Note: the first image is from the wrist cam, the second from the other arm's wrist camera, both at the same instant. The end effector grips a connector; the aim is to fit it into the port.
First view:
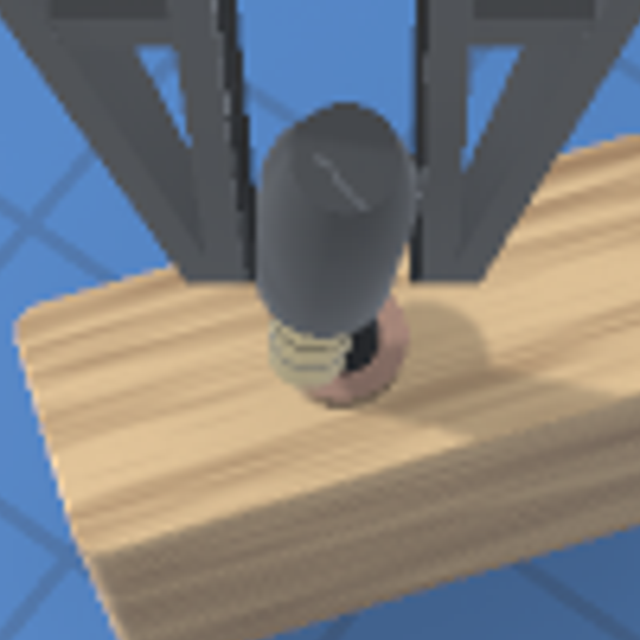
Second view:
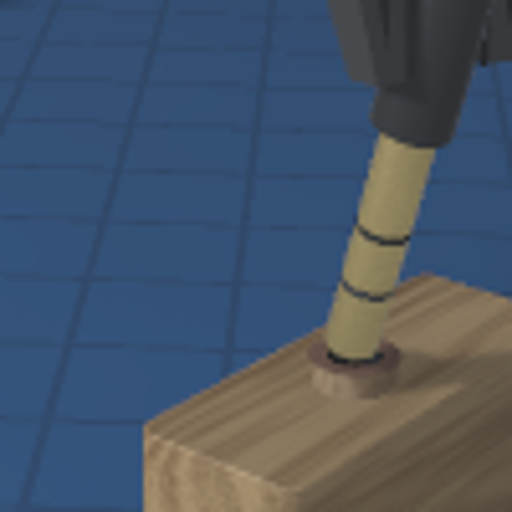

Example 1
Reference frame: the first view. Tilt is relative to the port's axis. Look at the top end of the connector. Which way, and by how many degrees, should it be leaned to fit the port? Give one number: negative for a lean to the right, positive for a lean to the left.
+3°
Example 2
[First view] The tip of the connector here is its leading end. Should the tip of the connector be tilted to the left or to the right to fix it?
The tip should be tilted to the right.
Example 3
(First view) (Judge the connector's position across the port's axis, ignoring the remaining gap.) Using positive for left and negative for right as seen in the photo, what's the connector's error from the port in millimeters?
+2.9 mm
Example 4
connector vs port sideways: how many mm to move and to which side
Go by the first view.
2.9 mm, right
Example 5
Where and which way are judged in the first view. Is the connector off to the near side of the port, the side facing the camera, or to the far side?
near
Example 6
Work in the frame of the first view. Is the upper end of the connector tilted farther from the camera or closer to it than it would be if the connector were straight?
closer
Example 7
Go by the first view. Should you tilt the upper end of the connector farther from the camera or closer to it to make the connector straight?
farther
